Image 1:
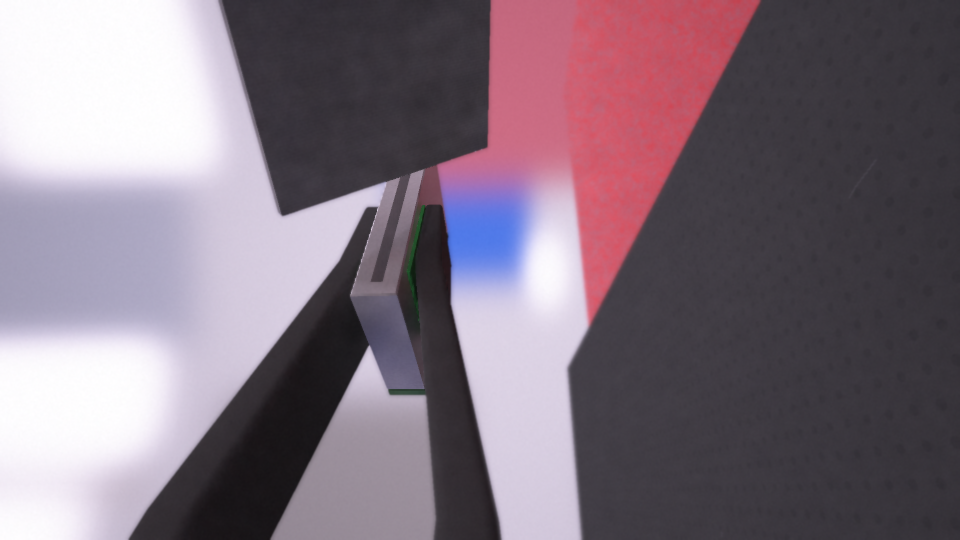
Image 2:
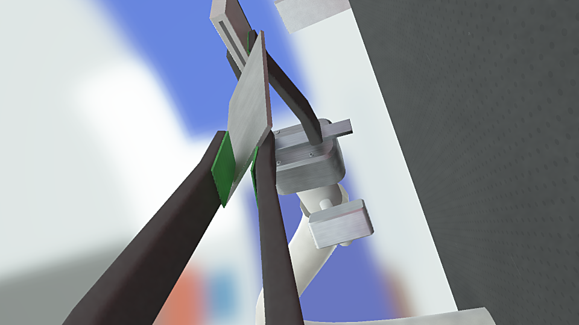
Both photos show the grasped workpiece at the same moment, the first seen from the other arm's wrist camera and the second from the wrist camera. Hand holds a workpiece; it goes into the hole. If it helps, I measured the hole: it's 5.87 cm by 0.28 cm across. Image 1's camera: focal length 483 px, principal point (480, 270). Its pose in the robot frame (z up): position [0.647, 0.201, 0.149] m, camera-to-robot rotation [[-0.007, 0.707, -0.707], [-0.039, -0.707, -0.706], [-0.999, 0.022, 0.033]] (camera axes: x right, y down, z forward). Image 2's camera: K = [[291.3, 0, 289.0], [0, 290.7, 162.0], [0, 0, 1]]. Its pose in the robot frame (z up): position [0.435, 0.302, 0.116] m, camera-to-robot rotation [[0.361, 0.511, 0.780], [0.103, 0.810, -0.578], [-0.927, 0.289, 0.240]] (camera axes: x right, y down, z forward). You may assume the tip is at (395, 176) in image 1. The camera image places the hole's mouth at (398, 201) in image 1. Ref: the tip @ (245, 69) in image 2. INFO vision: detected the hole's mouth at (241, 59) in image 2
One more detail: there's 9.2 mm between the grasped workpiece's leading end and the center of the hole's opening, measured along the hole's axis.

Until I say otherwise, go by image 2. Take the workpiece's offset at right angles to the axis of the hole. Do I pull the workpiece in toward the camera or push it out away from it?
Pull it in toward the camera, 1.4 mm.
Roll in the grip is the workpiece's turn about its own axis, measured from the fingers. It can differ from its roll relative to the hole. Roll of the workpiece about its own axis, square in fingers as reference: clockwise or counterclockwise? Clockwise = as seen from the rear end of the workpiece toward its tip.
Clockwise
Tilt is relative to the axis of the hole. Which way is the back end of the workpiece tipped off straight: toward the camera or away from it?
The back end is tipped toward the camera.
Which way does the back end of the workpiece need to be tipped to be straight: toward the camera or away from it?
The back end needs to be tipped away from the camera.
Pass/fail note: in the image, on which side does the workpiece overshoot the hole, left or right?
Right
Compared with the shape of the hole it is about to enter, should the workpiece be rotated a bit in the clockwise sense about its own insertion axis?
No
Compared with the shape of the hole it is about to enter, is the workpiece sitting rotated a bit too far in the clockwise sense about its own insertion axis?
Yes
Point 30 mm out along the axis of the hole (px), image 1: (372, 91)
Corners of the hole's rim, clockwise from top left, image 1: (410, 143), (418, 142), (382, 281), (370, 281)
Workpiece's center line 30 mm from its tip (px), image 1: (381, 46)
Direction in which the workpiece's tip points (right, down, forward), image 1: [-0.01, 0.79, 0.61]
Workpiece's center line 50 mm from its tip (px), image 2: (244, 114)
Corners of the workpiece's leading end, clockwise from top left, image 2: (260, 29), (263, 31), (232, 103), (229, 102)
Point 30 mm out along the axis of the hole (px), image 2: (240, 88)
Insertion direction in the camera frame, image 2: [-0.07, -0.82, 0.57]
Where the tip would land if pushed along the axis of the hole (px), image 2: (245, 61)
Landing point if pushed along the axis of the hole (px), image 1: (402, 206)
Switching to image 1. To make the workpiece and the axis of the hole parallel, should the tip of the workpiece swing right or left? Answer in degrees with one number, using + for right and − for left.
7
